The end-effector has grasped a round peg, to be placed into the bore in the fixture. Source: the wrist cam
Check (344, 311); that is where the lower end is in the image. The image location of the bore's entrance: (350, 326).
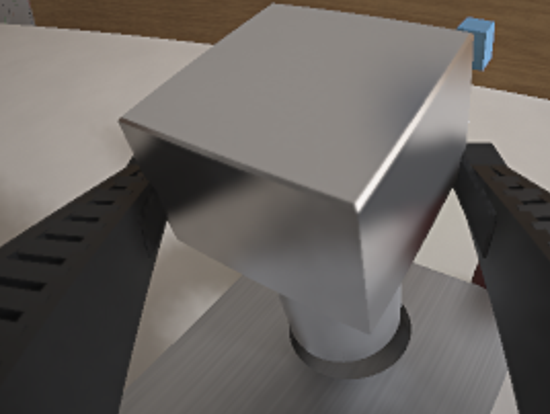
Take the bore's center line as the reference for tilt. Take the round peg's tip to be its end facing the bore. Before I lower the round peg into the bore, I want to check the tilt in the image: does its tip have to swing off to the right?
No
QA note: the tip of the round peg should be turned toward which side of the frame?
Left
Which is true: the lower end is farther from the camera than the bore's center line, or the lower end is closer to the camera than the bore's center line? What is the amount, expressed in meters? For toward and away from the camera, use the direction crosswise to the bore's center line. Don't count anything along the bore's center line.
0.0000 m
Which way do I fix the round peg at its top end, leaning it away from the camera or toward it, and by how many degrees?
Away from the camera, 7°
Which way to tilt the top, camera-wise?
Away from the camera.
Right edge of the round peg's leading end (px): (400, 308)
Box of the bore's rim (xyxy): [289, 281, 411, 378]
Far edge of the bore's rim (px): (349, 281)
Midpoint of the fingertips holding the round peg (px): (317, 162)
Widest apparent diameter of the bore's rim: 122 px
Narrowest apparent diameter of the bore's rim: 98 px
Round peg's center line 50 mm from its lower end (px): (316, 160)
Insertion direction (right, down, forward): [0.06, 0.85, 0.53]
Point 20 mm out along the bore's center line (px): (350, 275)
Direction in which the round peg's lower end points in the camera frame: [0.14, 0.77, 0.62]
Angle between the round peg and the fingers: 78°
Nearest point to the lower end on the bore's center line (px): (350, 311)
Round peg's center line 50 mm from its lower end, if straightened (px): (340, 135)
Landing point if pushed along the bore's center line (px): (344, 326)
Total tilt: 9°
